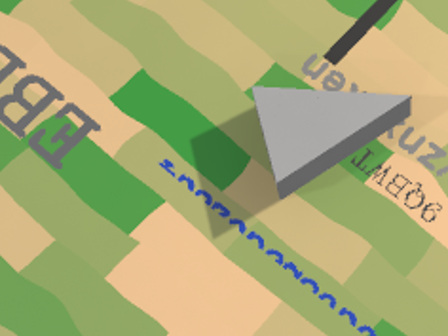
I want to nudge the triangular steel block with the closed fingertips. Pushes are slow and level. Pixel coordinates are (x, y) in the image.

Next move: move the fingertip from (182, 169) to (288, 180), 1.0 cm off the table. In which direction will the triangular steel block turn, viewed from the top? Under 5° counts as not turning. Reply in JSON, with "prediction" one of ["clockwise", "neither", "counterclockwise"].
{"prediction": "counterclockwise"}
